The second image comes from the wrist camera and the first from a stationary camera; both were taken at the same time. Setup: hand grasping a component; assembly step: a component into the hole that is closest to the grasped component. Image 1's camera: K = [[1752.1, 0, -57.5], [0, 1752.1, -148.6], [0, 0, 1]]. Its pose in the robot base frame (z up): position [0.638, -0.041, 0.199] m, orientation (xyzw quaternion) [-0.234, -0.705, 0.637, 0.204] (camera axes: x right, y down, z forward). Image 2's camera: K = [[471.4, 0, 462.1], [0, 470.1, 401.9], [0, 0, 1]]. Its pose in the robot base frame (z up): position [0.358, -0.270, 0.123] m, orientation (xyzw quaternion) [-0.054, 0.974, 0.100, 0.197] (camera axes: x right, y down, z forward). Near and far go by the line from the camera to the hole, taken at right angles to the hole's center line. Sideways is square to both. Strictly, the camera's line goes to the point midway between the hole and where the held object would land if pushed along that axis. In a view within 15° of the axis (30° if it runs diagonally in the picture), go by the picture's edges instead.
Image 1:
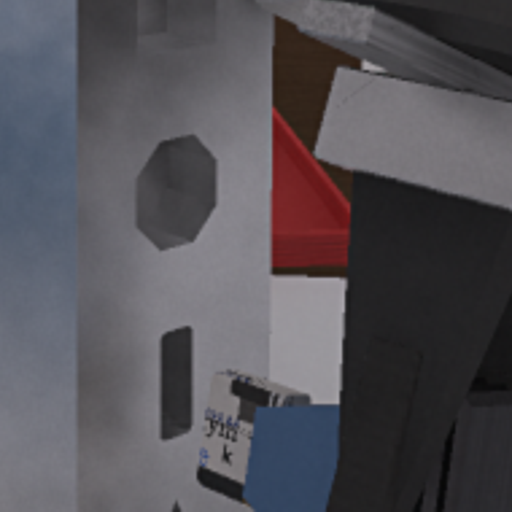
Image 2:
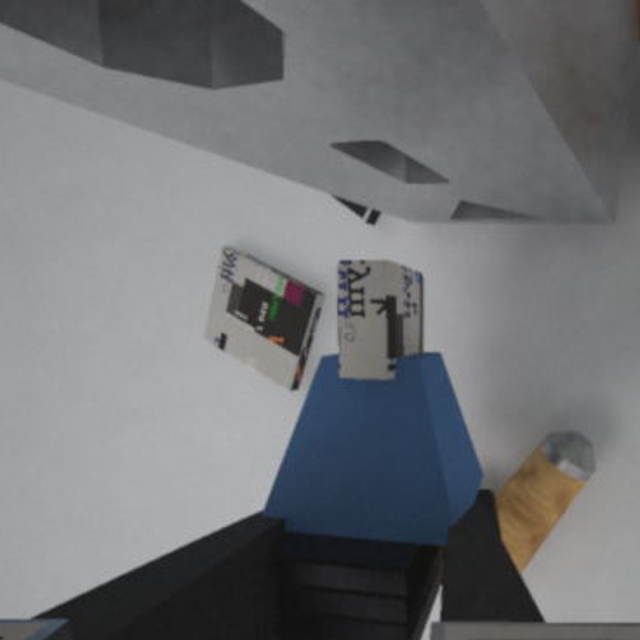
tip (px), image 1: [217, 426]
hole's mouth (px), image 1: [176, 383]
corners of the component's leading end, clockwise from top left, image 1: [212, 371], [239, 371], [223, 480], [195, 482]
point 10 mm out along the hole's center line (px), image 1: [211, 399]
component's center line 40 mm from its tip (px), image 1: [389, 494]
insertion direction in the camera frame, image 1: [-0.59, -0.08, 0.80]
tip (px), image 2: [385, 267]
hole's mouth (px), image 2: [396, 165]
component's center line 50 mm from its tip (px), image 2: [388, 544]
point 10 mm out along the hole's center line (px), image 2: [394, 234]
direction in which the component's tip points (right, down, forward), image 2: [0.02, -0.98, -0.17]
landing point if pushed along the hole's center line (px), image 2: [387, 171]
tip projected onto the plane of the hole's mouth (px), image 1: [164, 400]

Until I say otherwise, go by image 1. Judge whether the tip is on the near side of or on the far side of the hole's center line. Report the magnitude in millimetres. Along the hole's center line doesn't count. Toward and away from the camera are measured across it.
near side, 1 mm

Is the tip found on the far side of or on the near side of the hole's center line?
near side

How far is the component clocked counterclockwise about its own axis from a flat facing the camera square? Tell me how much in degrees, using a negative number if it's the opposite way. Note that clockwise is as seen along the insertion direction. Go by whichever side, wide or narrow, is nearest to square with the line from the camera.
+15.5

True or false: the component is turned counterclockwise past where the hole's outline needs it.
False

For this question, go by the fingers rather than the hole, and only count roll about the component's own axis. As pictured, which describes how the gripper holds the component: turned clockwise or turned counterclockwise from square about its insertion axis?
It's held turned counterclockwise from square.

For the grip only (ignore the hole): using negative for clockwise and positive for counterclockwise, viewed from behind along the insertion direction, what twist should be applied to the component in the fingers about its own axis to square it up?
-9.1°

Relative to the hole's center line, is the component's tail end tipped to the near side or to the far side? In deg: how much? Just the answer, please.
far side, 2.5°

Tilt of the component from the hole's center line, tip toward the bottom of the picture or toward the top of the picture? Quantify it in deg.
down, 2.9°

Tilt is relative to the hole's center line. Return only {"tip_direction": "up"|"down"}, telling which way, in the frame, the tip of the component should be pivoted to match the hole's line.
{"tip_direction": "up"}

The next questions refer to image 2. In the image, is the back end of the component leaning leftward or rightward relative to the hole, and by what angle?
Rightward, 2.4°

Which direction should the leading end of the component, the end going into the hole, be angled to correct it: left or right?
right
